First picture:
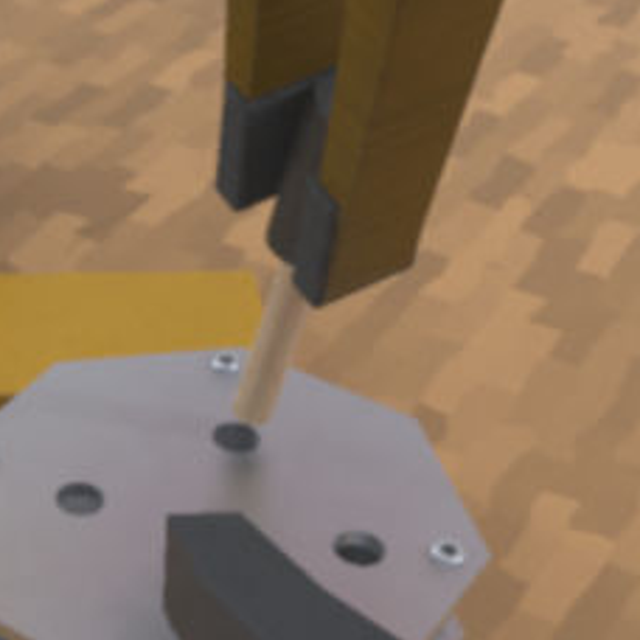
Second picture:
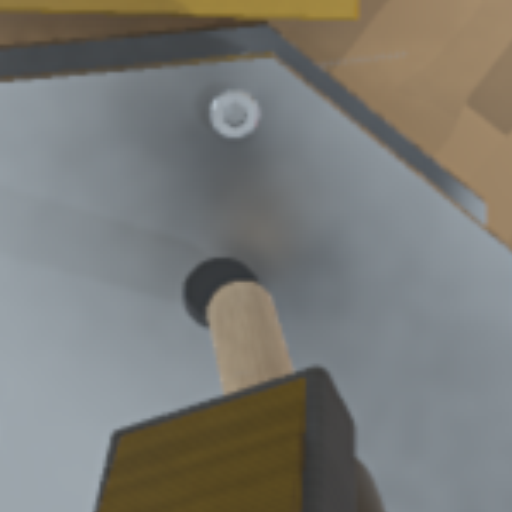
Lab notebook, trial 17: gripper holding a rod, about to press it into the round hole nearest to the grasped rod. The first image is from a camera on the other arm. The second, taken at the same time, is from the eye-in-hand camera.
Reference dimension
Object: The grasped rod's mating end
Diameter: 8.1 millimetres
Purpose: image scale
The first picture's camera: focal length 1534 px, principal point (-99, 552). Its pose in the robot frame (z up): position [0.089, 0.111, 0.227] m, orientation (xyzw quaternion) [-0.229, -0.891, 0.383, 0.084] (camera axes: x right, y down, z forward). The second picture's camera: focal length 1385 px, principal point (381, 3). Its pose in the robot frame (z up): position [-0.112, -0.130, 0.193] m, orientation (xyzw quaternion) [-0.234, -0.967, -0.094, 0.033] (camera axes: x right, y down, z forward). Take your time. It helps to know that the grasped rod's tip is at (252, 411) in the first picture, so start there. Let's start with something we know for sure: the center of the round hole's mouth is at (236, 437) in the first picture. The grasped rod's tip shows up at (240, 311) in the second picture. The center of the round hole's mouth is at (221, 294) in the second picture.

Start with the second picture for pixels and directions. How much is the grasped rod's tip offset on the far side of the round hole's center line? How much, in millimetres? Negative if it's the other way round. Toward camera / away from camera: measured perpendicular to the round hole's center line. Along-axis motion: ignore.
0
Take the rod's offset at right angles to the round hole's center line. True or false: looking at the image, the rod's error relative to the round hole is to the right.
True
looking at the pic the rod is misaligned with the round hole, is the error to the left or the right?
to the right
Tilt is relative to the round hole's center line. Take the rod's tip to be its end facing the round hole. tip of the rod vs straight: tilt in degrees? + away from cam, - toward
-5°
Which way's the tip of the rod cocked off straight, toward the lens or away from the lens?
Toward
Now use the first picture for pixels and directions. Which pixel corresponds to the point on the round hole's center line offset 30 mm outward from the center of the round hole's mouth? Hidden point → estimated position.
(255, 315)
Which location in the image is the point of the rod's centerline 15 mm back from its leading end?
(271, 354)
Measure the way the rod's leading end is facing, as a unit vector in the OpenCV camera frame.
[-0.08, 0.65, 0.75]
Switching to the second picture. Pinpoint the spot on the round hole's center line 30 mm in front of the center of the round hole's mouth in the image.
(219, 400)
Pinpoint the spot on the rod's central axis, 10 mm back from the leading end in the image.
(250, 351)
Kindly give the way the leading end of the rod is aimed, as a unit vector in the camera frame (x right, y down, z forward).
[-0.21, -0.25, 0.94]
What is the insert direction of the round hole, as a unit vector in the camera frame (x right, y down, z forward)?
[-0.11, -0.17, 0.98]
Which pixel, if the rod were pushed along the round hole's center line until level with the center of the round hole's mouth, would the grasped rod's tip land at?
(240, 291)
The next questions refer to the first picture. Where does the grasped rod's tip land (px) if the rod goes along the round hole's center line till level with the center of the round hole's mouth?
(247, 436)
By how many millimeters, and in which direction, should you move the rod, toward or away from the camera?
1 mm toward the camera
